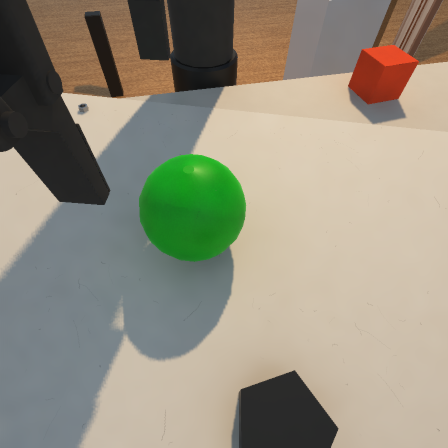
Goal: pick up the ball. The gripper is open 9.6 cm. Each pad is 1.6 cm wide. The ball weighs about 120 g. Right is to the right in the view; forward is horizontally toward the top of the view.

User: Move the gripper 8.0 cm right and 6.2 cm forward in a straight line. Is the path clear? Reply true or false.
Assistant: true
